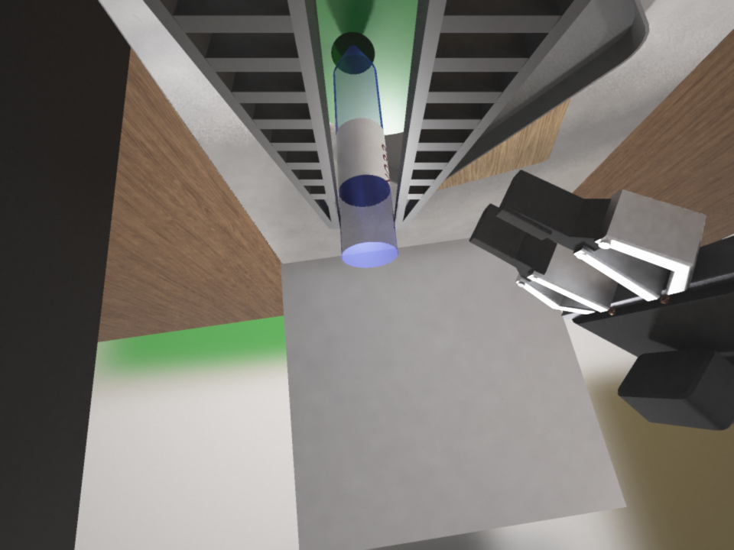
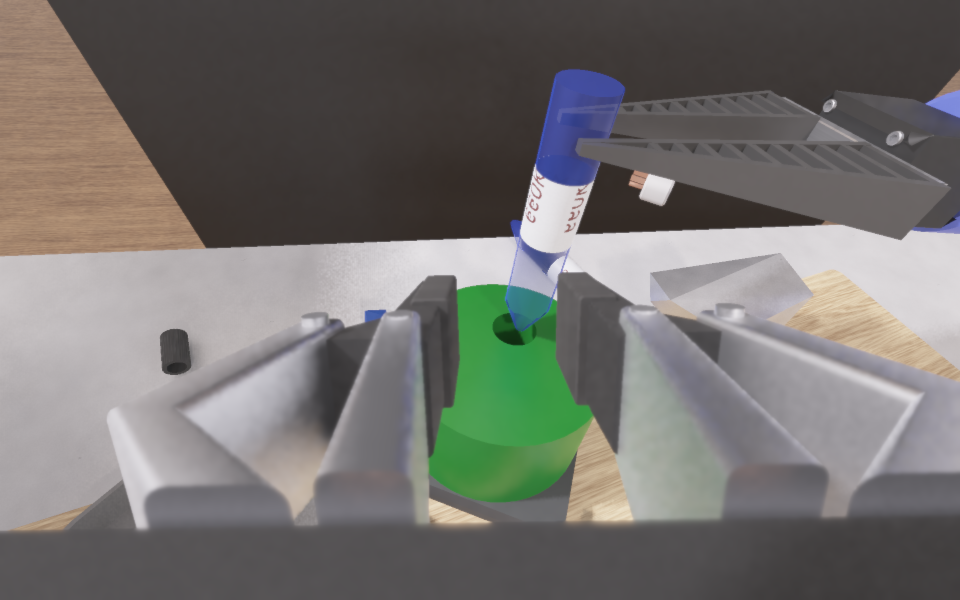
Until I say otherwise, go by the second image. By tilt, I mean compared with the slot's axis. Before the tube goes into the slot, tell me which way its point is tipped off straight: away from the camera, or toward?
Away

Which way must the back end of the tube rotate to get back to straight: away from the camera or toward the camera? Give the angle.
Away from the camera, 4°

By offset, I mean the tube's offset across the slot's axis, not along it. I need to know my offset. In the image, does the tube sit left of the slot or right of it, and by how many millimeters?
Right of it, 3.2 mm

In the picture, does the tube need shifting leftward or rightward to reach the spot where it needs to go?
It needs shifting leftward.

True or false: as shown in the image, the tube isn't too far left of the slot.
True

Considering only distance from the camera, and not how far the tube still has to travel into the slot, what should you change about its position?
Move it closer to the camera

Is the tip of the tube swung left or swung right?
It's swung left.
